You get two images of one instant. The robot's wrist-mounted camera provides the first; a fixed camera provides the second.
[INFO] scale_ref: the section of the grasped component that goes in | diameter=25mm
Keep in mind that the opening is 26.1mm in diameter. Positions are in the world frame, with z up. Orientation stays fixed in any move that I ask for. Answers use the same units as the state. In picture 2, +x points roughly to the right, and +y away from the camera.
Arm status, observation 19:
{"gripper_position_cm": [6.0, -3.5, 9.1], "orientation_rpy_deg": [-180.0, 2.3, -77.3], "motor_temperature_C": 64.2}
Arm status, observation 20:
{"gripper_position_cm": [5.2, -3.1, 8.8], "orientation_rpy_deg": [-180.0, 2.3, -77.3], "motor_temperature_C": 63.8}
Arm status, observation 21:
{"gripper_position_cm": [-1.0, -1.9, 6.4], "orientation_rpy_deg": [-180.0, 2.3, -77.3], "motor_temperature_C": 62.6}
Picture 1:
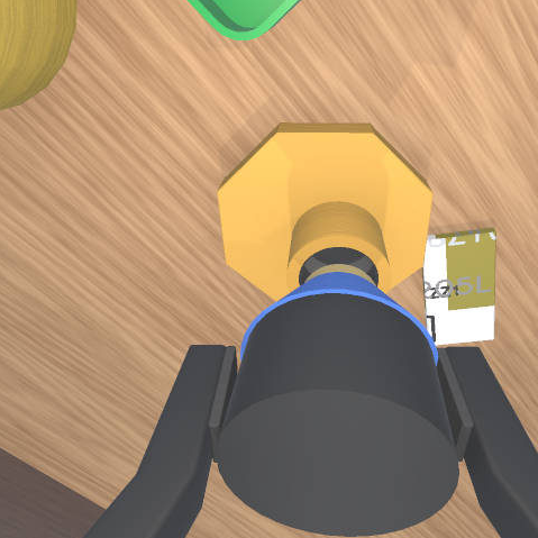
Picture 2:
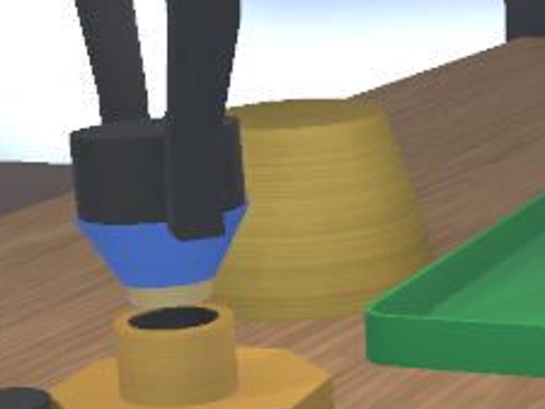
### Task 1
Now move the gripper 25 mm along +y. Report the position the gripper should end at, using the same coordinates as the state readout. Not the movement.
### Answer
[-1.0, 0.6, 6.4]

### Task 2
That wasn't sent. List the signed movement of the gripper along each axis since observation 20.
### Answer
[-6.2, 1.2, -2.4]

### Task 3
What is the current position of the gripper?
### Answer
[-1.0, -1.9, 6.4]
